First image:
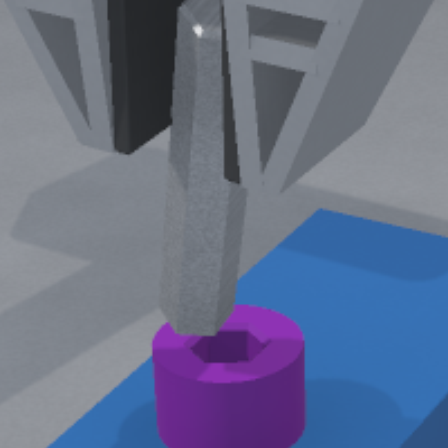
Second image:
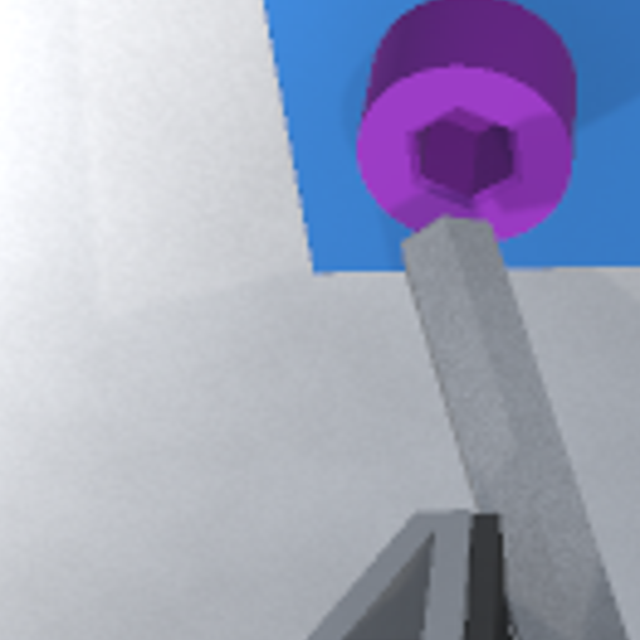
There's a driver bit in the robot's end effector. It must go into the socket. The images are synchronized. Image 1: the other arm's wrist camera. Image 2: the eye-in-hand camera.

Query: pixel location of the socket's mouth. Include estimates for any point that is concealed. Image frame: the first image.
(227, 342)

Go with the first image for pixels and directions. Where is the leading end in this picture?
(195, 311)

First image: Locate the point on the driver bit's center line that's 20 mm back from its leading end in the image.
(206, 200)

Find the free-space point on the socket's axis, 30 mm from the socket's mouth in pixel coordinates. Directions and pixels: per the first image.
(216, 106)

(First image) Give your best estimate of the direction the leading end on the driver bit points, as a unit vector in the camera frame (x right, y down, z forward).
[-0.05, 0.54, 0.84]

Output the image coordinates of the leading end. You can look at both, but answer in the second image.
(446, 242)

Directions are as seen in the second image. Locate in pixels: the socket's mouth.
(464, 158)

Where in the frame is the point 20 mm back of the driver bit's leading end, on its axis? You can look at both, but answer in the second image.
(509, 444)

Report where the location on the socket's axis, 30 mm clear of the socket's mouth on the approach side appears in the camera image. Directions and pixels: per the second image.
(433, 398)

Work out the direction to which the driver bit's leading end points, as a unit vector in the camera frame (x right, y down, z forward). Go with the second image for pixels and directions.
[-0.28, -0.83, 0.48]

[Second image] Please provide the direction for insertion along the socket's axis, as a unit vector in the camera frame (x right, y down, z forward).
[0.03, -0.68, 0.73]

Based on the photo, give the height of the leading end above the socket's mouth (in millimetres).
6.0 mm

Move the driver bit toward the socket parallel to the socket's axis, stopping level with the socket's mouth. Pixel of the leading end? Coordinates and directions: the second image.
(451, 200)

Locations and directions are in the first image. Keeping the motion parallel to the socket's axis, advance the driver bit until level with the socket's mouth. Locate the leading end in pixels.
(198, 356)

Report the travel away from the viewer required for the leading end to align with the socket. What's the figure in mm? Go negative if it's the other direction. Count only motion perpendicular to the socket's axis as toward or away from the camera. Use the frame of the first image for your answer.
2.8

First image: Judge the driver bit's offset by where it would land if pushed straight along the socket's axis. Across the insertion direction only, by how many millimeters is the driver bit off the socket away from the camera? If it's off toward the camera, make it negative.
-2.8 mm

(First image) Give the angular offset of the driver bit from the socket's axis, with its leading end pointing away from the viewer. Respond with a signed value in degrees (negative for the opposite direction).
24

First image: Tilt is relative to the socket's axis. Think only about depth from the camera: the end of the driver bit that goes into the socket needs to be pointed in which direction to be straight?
Toward the camera

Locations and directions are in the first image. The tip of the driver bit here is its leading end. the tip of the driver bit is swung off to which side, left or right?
left
